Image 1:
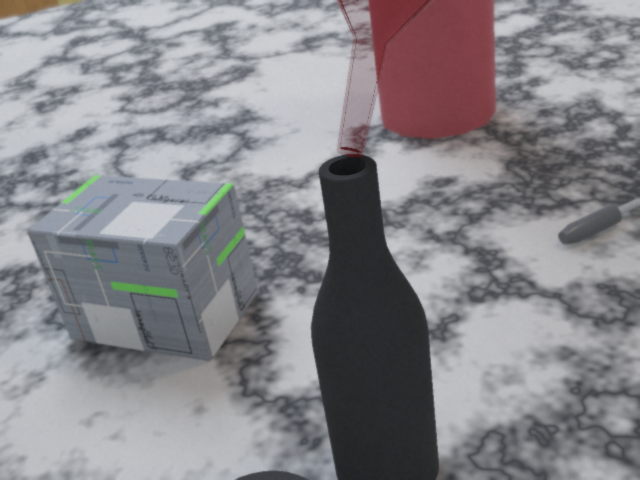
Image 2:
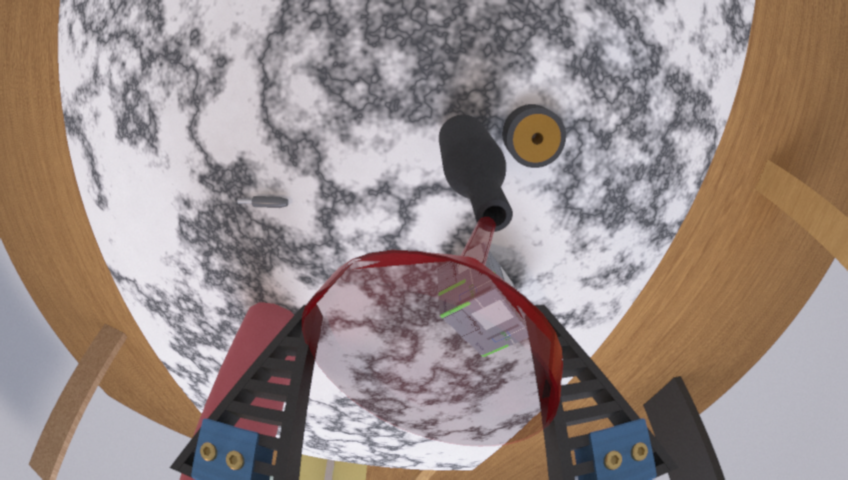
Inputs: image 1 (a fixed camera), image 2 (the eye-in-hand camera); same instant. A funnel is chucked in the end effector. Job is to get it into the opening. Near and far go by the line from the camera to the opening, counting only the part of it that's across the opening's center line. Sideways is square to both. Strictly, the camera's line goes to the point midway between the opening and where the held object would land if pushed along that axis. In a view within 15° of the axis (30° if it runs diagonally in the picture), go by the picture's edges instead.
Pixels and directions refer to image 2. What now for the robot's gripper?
Tilt the funnel's back end 18 deg right and 9 deg farther from the camera, pivoting on its tip. Move the funnel 4 mm right and 2 mm closer to the camera. Then slide it straight in.
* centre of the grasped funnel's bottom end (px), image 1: [349, 152]
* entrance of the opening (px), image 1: [347, 166]
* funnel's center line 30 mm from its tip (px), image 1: [370, 44]
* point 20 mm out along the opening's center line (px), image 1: [338, 98]
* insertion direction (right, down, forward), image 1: [0.14, 0.84, 0.53]
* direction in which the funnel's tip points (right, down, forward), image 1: [-0.17, 0.92, 0.37]
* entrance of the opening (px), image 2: [494, 216]
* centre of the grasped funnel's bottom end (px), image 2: [486, 225]
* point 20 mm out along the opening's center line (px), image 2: [504, 243]
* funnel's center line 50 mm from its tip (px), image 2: [453, 306]
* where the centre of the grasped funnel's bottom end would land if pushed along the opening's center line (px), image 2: [485, 222]
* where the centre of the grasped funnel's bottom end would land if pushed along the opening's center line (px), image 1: [350, 158]

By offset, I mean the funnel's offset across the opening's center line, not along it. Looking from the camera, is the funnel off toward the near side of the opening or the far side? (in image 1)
Far side

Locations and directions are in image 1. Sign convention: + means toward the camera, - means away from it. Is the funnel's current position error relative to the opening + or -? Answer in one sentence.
The error is -.

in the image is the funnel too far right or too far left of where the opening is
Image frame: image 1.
too far right
